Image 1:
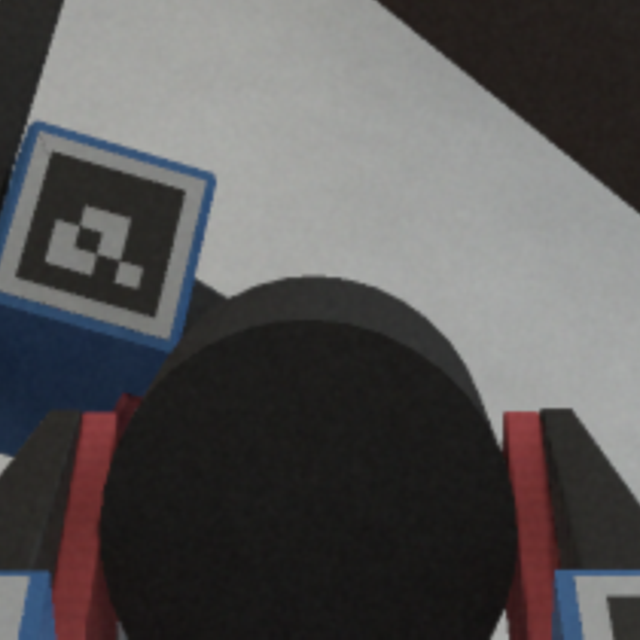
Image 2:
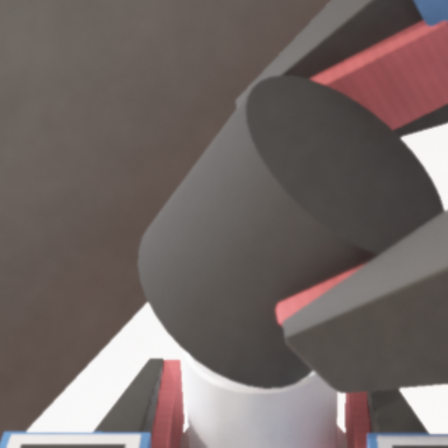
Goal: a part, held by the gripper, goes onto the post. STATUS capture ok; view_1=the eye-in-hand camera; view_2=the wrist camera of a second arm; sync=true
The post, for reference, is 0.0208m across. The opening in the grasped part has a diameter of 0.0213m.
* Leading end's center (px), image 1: (314, 451)
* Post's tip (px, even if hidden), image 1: (346, 560)
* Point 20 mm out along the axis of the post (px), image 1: (432, 482)
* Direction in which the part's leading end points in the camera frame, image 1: [0.03, 0.07, 1.00]
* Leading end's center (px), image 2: (233, 293)
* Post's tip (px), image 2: (261, 337)
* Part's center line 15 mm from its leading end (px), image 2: (302, 215)
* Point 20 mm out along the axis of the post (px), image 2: (258, 206)
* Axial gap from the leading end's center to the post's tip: 11.9 mm
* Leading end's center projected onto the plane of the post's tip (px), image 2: (236, 371)
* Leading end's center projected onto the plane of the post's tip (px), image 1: (271, 499)

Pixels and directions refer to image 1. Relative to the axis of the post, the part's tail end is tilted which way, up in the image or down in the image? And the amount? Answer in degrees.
30 degrees down

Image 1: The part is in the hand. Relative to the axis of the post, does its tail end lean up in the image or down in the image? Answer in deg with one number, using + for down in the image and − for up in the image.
30

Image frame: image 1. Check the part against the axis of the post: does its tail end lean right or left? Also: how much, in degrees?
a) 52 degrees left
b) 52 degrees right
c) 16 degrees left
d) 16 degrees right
c

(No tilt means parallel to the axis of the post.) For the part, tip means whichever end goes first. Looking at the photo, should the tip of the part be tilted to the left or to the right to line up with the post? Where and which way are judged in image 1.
To the left.

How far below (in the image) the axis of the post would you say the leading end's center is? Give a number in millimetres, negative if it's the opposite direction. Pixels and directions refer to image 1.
-4.2

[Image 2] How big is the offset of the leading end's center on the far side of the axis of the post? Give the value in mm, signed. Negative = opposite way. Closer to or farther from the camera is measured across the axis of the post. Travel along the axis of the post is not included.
-6.7

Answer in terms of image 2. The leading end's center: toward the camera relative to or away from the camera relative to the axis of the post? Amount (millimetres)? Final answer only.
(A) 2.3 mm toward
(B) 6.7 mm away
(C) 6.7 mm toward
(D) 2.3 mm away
C
